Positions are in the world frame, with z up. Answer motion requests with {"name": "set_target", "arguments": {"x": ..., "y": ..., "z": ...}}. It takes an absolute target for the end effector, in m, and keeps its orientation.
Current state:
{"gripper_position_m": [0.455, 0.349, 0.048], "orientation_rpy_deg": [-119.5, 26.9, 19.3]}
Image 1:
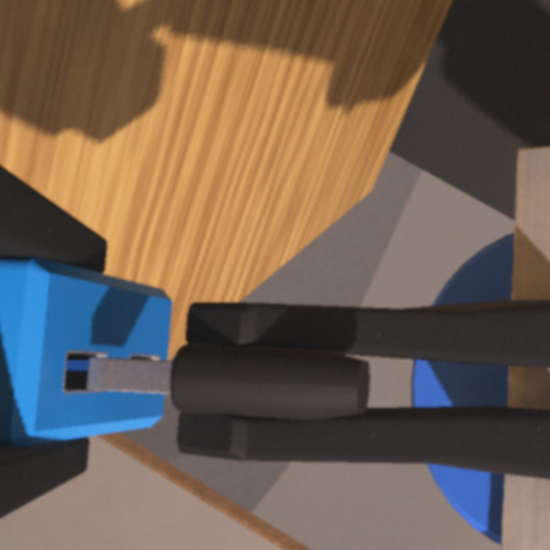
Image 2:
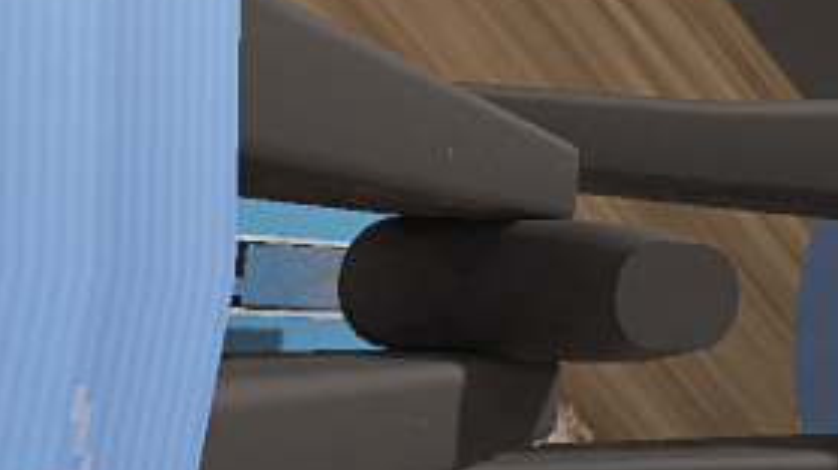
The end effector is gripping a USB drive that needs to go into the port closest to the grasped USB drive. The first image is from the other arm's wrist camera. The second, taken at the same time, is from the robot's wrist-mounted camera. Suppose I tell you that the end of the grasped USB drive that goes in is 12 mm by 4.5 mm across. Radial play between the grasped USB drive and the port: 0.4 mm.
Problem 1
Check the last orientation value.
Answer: [-119.5, 26.9, 19.3]
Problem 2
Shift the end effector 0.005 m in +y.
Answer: {"name": "set_target", "arguments": {"x": 0.455, "y": 0.354, "z": 0.048}}
